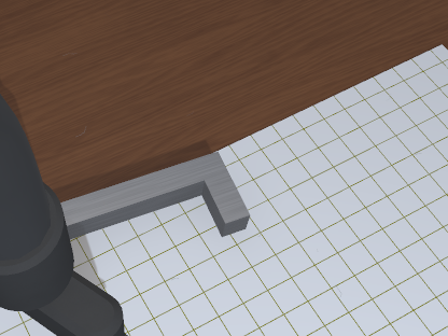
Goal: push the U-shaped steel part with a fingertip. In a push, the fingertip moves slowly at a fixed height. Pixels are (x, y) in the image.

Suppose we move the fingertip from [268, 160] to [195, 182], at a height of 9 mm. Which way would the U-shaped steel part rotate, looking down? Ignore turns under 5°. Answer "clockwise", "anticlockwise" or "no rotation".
no rotation
